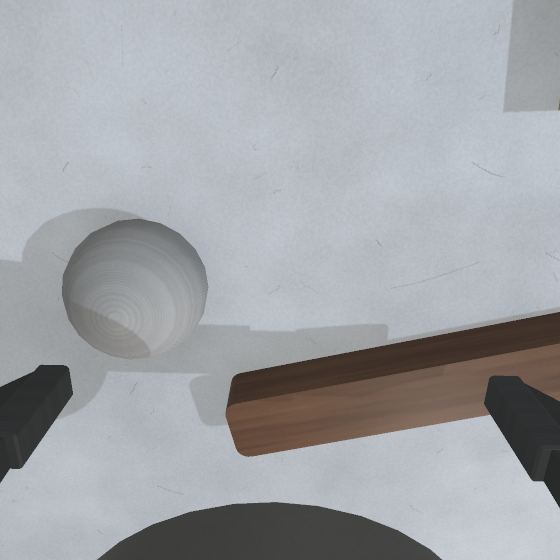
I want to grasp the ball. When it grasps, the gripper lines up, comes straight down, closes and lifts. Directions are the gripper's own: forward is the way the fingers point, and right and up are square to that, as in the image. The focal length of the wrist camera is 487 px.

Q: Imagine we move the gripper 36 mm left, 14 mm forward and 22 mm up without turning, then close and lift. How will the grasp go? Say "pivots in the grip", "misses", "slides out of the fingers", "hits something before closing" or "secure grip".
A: secure grip

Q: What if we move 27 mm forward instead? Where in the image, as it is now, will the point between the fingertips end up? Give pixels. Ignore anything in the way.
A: (279, 336)

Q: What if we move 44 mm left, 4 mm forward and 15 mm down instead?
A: (117, 420)

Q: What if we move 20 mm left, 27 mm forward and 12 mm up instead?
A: (213, 297)

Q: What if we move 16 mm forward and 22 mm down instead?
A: (277, 416)
